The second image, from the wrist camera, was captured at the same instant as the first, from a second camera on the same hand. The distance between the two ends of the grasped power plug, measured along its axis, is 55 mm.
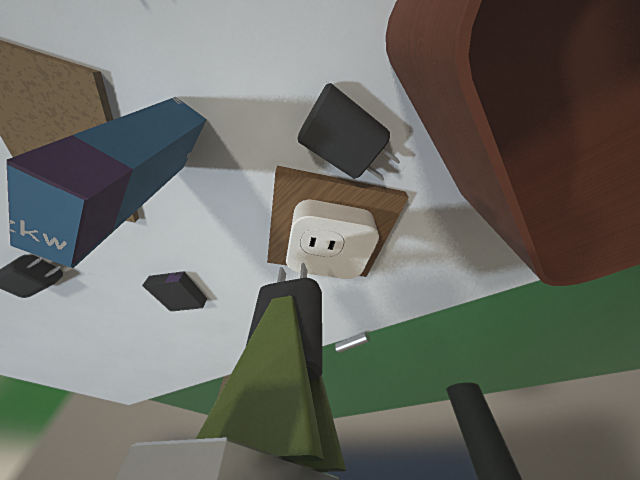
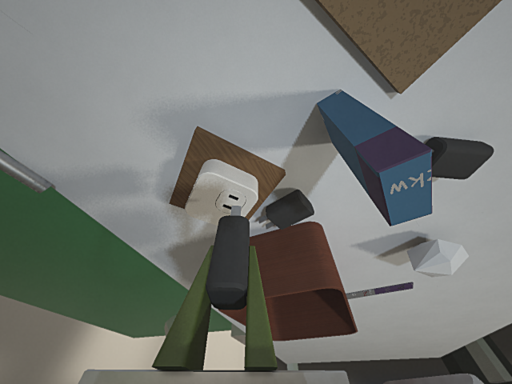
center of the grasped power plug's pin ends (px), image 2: (237, 212)
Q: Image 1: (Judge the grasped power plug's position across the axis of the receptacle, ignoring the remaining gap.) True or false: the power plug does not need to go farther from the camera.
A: False
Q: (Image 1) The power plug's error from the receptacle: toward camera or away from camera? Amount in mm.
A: Toward camera, 3 mm.
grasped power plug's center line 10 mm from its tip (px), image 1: (292, 282)
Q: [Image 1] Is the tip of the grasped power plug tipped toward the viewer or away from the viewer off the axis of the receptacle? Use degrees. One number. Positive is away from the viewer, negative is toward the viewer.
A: 0
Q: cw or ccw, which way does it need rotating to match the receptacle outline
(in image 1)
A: cw
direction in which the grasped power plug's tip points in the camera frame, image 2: [0.00, -0.65, 0.76]
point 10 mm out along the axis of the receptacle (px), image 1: (322, 254)
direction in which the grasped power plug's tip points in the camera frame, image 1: [0.00, -0.65, 0.76]
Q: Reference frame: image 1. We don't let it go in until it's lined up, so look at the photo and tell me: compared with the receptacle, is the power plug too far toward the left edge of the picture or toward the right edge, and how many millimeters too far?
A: Toward the left edge, 16 mm
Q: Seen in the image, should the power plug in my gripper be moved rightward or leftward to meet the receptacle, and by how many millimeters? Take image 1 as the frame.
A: Rightward, 16 mm
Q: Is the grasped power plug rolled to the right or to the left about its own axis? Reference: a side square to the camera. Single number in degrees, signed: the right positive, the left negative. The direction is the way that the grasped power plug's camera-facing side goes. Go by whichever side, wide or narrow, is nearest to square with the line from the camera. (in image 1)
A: -25
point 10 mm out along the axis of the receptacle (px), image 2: (229, 210)
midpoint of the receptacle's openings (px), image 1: (322, 243)
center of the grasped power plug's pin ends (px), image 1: (293, 268)
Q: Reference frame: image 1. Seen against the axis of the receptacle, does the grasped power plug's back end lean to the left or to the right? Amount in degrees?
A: 0°
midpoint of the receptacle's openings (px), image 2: (230, 202)
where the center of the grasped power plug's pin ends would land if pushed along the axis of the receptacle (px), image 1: (297, 239)
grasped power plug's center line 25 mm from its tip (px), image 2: (233, 243)
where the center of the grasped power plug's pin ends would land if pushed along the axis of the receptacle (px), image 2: (239, 189)
